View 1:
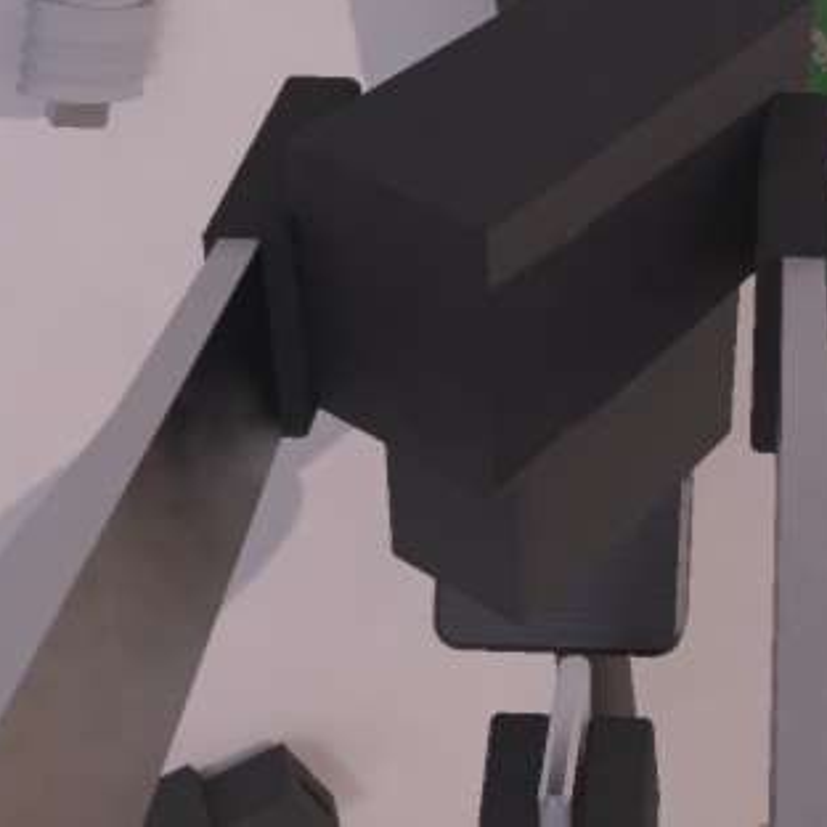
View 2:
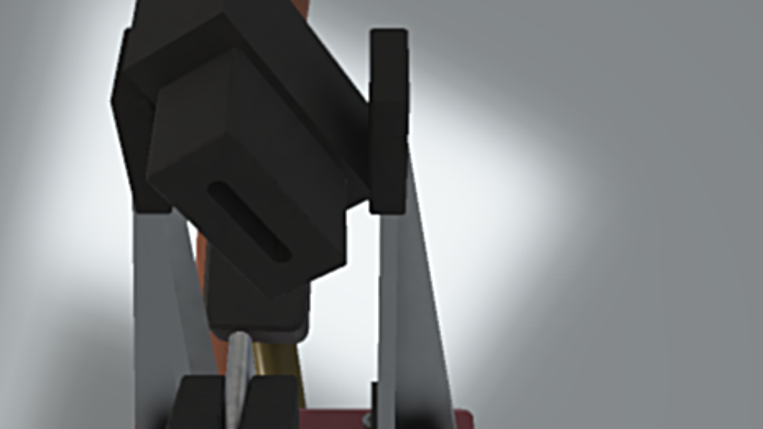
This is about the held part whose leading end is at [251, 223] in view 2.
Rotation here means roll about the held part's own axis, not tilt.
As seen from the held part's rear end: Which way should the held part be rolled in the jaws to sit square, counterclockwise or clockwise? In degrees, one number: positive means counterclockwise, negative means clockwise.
32
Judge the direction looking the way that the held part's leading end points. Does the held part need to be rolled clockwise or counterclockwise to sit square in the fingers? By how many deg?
Counterclockwise, 32 deg
